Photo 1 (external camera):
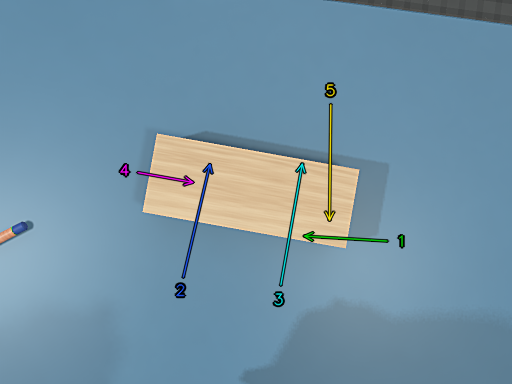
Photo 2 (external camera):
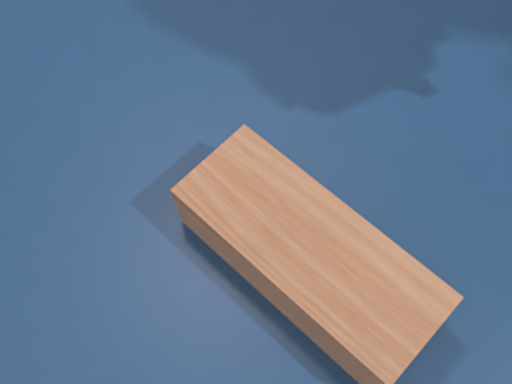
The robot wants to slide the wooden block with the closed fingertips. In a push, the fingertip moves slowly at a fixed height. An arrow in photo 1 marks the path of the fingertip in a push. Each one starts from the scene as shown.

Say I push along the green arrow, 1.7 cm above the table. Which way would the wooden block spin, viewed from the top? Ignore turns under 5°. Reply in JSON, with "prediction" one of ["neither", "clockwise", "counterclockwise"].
{"prediction": "clockwise"}

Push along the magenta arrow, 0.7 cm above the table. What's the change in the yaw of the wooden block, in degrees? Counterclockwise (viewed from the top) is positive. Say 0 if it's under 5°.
0

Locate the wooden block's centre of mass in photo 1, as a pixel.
(251, 191)
